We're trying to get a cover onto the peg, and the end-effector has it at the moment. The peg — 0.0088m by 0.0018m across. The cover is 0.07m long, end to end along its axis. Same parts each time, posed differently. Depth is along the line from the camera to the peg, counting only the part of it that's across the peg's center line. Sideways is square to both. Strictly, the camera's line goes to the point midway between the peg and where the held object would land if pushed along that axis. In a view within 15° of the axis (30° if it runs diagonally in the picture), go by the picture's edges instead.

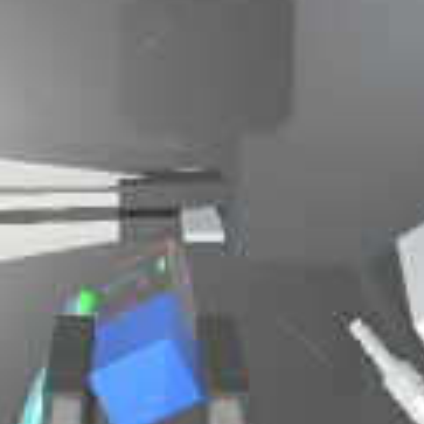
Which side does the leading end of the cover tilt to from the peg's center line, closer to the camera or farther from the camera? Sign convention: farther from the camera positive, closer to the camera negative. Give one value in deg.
1
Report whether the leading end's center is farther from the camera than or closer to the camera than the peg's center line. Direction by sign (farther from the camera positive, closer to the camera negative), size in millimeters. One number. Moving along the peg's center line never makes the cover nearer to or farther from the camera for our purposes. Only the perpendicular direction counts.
3.7
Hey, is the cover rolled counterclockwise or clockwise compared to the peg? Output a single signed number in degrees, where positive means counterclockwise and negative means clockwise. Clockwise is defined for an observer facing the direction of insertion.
27
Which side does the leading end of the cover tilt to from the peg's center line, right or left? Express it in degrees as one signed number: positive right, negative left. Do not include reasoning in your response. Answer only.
1
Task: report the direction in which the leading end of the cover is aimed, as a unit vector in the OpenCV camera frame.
[0.08, -0.18, 0.98]

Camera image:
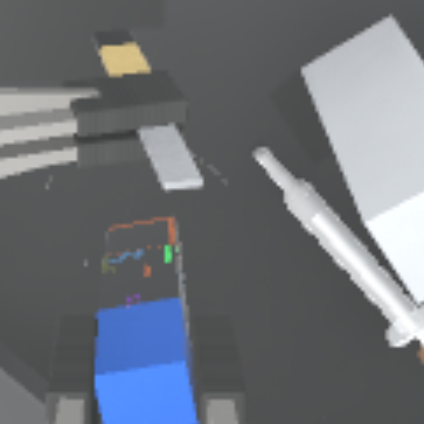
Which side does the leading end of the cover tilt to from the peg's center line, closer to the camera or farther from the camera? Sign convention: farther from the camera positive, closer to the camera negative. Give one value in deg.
17
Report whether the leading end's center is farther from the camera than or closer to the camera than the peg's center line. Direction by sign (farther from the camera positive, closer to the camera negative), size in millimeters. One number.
6.4
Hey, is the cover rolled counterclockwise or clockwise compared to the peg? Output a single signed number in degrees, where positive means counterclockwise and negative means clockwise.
10
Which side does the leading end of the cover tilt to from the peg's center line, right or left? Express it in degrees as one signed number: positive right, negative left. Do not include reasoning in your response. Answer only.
7
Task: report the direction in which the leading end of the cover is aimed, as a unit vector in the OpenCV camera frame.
[0.05, -0.30, 0.95]

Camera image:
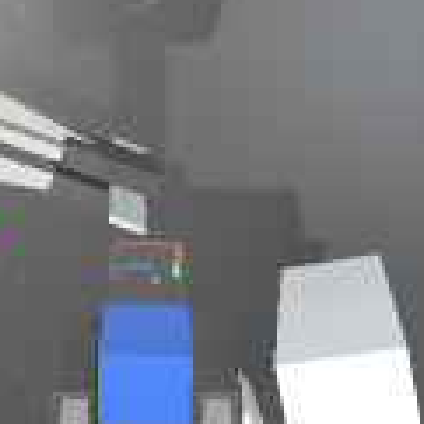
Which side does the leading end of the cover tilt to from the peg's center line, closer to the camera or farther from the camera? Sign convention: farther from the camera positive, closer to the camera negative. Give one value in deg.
4
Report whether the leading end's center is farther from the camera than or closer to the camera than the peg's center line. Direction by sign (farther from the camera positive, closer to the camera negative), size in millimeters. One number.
2.8
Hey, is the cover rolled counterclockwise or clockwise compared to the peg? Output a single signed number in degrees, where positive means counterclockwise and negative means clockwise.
22
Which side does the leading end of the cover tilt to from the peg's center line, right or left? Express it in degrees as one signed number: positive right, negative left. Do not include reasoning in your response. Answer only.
1
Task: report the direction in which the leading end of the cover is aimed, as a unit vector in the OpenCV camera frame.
[0.07, -0.21, 0.98]

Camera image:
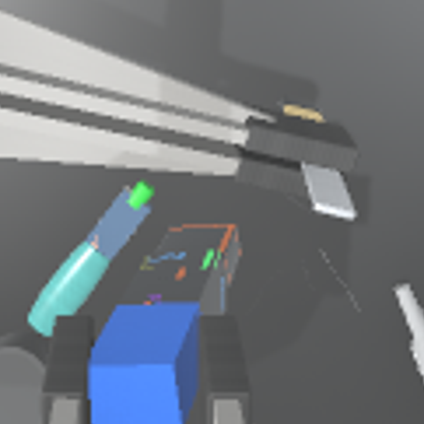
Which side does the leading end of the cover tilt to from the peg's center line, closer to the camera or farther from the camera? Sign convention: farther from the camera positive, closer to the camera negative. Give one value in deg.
5
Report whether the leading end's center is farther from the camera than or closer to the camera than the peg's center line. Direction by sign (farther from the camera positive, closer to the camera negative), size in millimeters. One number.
0.1
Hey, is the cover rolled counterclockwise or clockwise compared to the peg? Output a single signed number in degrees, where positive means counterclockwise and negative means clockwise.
23
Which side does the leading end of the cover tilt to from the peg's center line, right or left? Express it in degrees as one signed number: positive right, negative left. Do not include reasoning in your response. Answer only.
9
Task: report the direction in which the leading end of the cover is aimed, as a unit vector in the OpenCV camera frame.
[0.26, -0.29, 0.92]

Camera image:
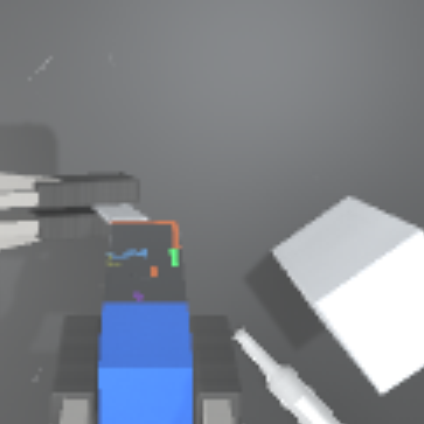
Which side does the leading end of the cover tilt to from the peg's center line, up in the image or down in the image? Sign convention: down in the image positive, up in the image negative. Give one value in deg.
-12
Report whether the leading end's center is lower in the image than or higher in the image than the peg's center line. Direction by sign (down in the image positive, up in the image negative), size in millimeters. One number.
0.1
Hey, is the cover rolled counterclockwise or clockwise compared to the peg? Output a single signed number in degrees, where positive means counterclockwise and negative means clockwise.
0
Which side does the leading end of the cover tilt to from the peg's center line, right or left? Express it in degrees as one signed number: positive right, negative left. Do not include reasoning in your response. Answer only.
10
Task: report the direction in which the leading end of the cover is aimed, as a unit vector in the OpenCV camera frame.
[0.05, -0.30, 0.95]

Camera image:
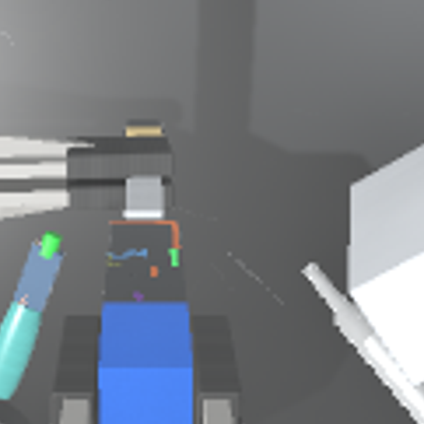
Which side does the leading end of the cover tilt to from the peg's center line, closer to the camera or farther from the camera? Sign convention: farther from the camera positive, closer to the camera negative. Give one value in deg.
0
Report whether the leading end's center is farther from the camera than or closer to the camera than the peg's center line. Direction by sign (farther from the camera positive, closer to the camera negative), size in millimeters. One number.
0.0
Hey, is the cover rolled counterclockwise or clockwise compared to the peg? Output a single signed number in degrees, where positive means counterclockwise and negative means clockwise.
0
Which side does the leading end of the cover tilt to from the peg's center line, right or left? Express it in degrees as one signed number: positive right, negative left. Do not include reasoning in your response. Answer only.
0
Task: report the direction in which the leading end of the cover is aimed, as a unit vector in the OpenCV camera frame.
[0.05, -0.30, 0.95]

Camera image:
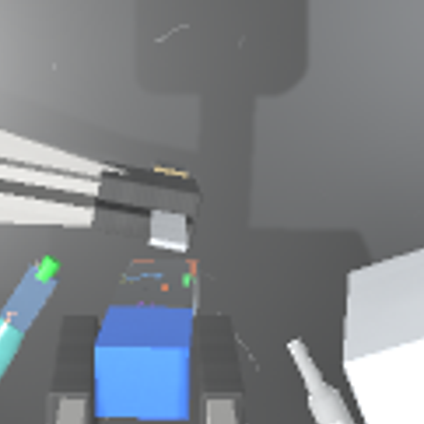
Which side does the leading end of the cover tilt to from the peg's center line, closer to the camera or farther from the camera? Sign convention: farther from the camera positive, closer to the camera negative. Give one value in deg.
5
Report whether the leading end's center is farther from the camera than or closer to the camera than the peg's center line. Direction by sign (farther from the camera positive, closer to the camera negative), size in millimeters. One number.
1.2
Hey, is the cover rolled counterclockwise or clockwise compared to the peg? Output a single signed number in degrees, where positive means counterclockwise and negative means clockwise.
12
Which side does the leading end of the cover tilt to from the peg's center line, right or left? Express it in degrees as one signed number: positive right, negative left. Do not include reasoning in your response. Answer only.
2
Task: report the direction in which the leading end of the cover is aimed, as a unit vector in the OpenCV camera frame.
[0.13, -0.14, 0.98]

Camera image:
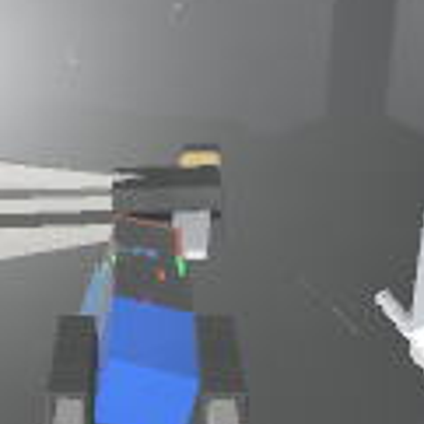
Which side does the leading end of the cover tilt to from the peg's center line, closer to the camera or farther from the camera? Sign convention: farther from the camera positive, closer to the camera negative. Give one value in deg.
2
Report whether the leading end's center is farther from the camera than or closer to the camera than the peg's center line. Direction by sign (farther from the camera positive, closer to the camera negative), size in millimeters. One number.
-3.7
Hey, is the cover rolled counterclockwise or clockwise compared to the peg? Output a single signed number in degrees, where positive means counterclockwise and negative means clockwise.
-16
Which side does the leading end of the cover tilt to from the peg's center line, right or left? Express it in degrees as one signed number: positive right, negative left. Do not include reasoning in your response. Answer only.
-5
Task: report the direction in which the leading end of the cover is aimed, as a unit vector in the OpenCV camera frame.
[0.05, -0.30, 0.95]
